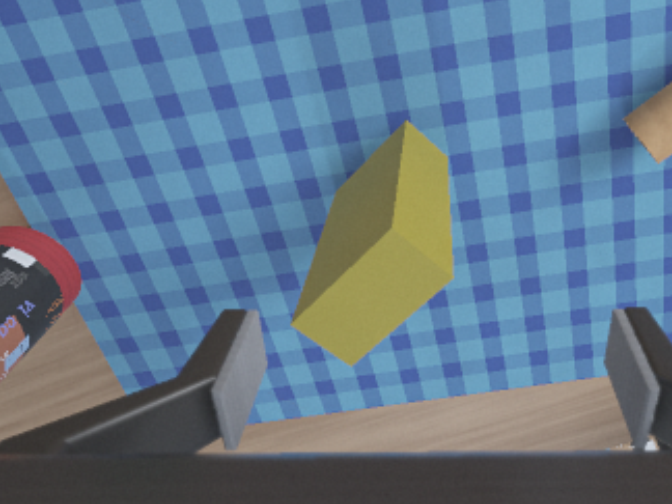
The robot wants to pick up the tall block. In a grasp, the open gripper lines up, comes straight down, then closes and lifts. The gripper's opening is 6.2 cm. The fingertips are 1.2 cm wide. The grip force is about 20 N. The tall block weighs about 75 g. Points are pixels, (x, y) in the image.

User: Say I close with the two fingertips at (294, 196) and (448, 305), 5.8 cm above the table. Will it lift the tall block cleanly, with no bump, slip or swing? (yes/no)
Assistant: yes
